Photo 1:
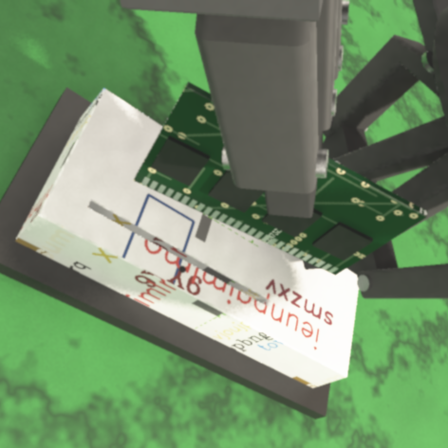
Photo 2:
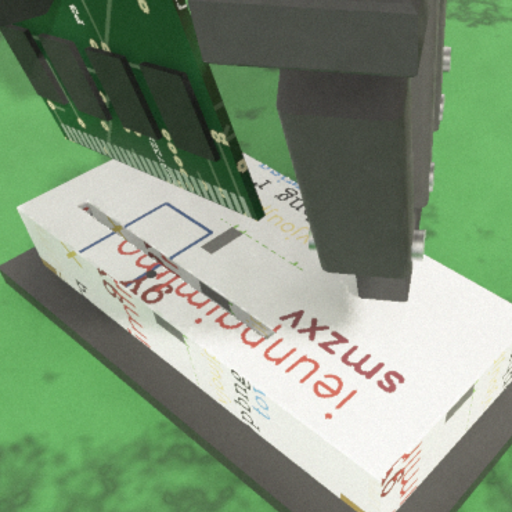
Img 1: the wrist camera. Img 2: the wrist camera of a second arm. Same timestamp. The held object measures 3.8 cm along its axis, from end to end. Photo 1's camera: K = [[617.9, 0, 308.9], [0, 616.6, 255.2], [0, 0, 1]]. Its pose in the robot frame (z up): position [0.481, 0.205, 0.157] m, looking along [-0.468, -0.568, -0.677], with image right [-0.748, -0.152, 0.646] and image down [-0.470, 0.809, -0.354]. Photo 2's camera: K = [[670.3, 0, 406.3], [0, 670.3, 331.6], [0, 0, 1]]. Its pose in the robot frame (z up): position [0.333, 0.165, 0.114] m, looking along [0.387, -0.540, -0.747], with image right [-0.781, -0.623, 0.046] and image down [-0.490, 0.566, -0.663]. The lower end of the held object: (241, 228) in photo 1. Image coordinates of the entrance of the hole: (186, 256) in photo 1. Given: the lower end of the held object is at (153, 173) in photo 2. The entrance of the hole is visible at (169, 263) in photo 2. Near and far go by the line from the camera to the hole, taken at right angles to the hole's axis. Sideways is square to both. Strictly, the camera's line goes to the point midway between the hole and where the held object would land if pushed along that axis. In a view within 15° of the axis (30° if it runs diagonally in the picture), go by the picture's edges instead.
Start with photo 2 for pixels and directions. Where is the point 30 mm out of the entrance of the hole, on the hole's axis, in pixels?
(129, 128)

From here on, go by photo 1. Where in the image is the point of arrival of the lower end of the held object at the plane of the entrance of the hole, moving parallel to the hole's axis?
(194, 259)

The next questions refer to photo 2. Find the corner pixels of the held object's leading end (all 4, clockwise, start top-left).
(68, 140), (75, 136), (262, 214), (255, 220)

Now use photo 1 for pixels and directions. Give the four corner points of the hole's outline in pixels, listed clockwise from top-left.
(92, 200), (268, 298), (266, 305), (89, 207)

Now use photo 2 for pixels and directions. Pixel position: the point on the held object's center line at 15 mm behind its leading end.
(112, 90)

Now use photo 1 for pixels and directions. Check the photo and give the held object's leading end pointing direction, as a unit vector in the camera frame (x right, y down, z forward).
[-0.48, 0.36, 0.80]

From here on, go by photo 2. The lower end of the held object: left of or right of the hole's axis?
Right

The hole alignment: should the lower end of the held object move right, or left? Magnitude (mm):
1.8 mm left

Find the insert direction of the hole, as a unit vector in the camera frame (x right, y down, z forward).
[-0.05, 0.66, 0.75]

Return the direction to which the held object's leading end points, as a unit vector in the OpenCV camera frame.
[0.15, 0.68, 0.71]

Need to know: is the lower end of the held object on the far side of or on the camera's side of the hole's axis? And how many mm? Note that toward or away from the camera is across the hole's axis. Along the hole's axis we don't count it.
2.1 mm to the camera's side

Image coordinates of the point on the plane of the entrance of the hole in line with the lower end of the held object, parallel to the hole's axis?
(180, 268)

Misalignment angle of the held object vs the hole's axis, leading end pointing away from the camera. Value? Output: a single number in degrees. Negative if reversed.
-7

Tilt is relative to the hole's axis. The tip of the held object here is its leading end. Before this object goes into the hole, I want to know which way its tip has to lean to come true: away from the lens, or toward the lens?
Away from the lens

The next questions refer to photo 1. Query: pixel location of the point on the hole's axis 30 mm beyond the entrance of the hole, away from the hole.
(250, 212)

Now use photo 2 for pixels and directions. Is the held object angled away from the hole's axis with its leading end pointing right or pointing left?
Right

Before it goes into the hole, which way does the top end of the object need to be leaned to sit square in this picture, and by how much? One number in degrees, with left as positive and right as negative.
-10°

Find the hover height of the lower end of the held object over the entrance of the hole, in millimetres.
22.2

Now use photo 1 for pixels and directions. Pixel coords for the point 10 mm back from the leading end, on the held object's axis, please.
(257, 212)
